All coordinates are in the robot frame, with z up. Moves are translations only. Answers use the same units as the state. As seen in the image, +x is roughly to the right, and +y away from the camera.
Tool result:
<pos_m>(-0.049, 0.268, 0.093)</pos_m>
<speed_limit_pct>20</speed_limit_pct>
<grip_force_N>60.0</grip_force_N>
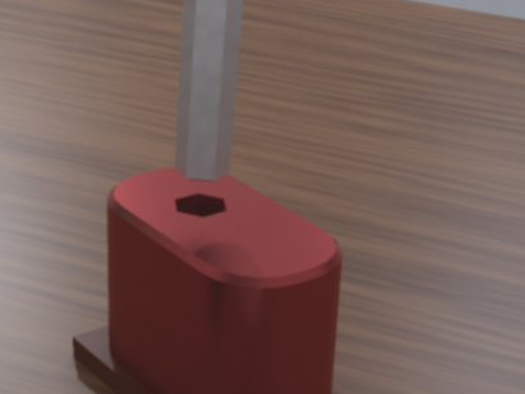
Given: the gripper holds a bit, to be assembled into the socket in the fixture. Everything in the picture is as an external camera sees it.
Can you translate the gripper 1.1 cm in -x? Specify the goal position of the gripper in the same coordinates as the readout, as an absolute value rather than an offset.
(-0.060, 0.268, 0.093)

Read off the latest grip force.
60.0 N

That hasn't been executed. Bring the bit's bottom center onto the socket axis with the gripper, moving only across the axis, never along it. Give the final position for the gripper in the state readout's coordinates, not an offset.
(-0.049, 0.271, 0.093)
